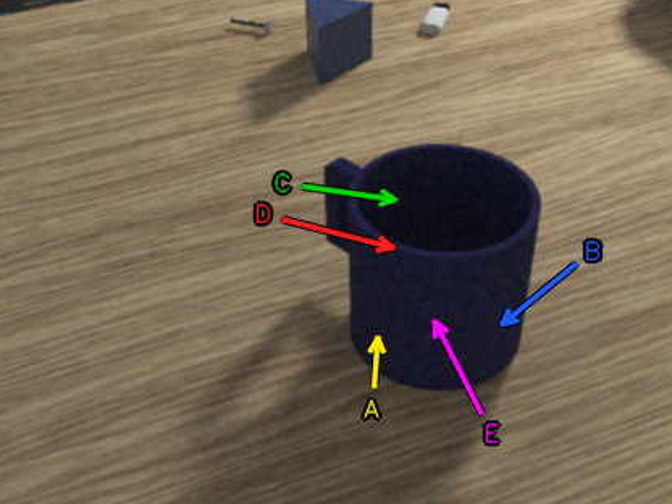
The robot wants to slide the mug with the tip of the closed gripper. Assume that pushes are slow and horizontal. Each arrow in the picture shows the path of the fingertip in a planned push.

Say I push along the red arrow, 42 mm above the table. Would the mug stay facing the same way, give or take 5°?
Yes.
